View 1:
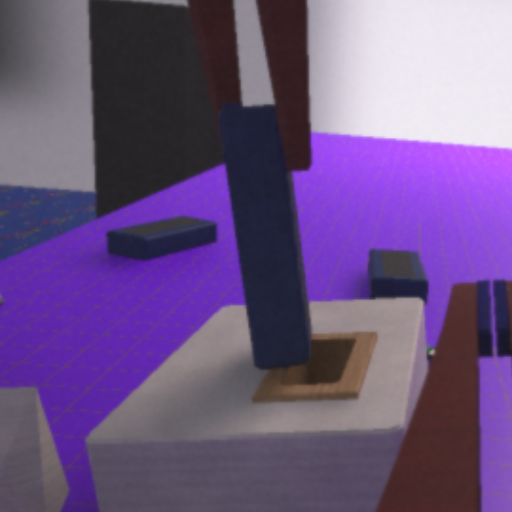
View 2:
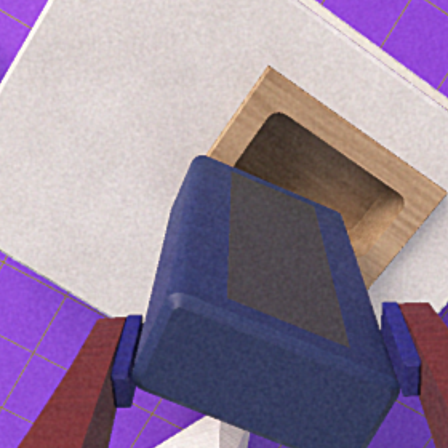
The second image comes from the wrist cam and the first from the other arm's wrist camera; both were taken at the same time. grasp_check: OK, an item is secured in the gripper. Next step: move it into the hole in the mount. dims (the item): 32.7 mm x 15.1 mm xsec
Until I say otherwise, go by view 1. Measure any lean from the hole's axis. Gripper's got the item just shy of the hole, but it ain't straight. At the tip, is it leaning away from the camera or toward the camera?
Toward
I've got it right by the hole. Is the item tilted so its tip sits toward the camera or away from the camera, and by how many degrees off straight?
Tip toward the camera, 2°
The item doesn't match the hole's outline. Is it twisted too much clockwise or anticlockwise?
anticlockwise
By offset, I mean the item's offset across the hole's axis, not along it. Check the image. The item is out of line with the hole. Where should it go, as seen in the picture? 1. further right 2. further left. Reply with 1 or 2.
1
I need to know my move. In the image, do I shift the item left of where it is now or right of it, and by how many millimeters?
Right of it, 10 mm
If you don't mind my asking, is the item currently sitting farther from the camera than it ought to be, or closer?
farther
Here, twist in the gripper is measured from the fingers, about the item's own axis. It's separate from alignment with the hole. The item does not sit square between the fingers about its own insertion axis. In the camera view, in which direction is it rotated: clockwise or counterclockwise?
Clockwise
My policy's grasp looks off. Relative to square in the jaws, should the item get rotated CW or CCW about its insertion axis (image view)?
CCW
